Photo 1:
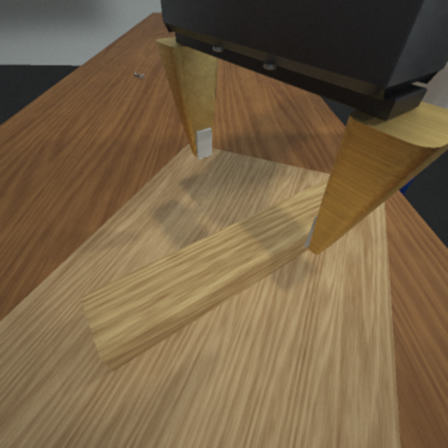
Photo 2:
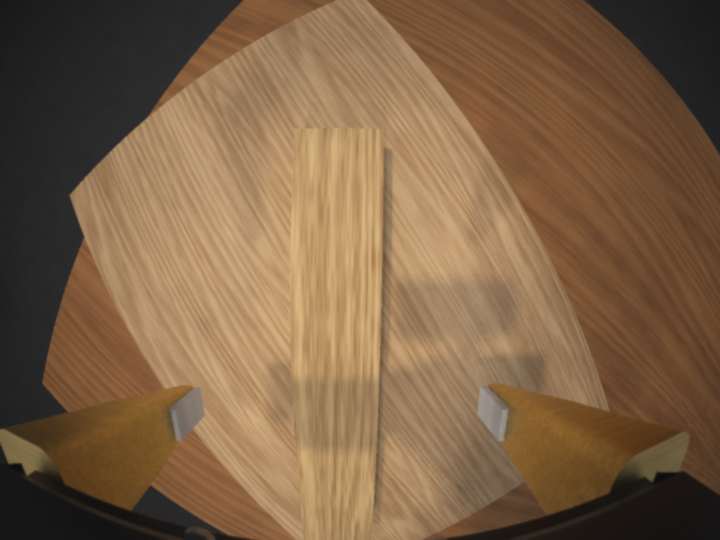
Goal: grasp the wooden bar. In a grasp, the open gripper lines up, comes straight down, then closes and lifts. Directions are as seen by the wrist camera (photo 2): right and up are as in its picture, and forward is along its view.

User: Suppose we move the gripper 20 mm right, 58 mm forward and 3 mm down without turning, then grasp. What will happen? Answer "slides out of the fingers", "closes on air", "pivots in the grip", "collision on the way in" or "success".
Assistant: success

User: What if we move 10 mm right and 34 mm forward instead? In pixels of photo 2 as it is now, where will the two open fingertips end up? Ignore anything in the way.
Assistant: [253, 377] and [474, 372]

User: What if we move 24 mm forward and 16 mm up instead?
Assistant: [223, 347] and [462, 345]

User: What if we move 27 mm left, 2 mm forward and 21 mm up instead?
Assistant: [143, 342] and [407, 348]

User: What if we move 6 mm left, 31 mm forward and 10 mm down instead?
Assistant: [222, 396] and [442, 396]

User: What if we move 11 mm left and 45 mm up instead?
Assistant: [169, 283] and [454, 279]

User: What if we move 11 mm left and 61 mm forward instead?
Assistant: [232, 359] and [420, 359]

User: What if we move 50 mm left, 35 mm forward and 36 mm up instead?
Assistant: [144, 297] and [345, 297]
